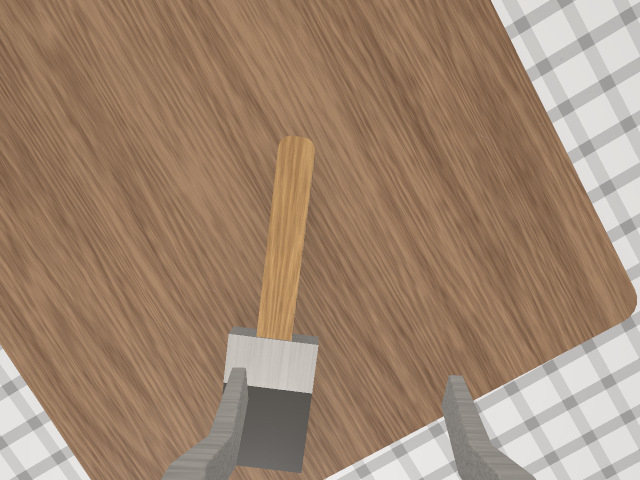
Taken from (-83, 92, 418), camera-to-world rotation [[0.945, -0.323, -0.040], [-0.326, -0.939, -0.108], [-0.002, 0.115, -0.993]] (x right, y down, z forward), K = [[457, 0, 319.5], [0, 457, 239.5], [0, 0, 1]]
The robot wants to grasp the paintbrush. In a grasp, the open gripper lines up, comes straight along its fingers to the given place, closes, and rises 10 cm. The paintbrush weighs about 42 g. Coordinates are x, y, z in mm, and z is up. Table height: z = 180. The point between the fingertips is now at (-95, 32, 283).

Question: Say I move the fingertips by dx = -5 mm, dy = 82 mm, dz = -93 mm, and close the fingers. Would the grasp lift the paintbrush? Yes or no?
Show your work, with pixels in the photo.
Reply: Open fingertips: (210, 155) and (334, 160)
Their height above the table: 10 mm
Way in: clear.
The fingers overlap it by 6 mm from their tips.
Width at the pads: 17 mm
Once gripped, the pads press on it head-on.
Weight: about 42 g
Center of mass: (274, 337)
The pads can hold that.
Answer: Yes

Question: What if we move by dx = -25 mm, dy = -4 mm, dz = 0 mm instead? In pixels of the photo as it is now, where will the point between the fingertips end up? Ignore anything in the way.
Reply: (273, 423)

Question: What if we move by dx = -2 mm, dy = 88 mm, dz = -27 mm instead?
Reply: (253, 125)
